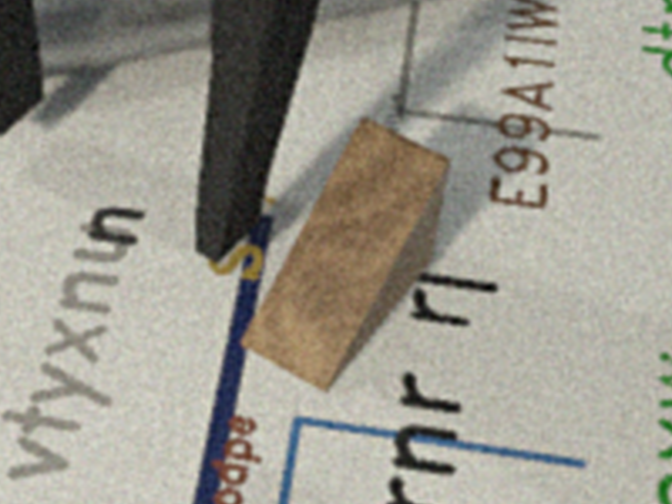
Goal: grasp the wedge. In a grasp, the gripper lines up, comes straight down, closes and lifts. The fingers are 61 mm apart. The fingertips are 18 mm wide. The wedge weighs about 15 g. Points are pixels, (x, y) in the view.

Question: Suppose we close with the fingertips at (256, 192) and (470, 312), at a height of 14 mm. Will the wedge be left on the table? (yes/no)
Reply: no
